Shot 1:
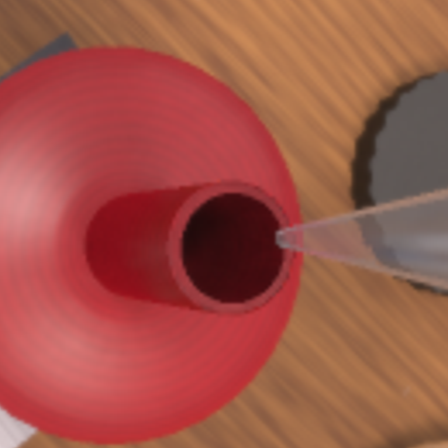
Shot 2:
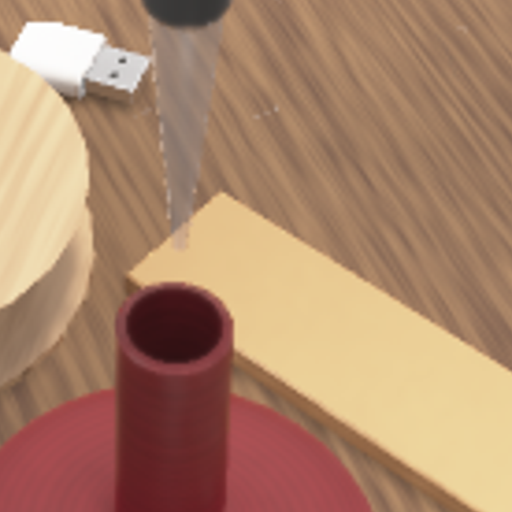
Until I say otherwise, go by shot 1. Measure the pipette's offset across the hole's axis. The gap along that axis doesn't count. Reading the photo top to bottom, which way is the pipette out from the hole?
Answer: Toward the top

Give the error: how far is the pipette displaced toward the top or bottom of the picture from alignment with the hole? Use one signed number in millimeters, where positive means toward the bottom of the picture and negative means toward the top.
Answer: -1.1 mm

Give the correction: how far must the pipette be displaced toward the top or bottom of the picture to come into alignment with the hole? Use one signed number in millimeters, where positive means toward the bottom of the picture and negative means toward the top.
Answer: +1.1 mm

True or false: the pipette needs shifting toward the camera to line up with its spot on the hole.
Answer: False

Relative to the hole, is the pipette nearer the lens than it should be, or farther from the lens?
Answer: Nearer

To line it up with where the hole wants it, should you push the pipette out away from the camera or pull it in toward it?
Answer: Push out
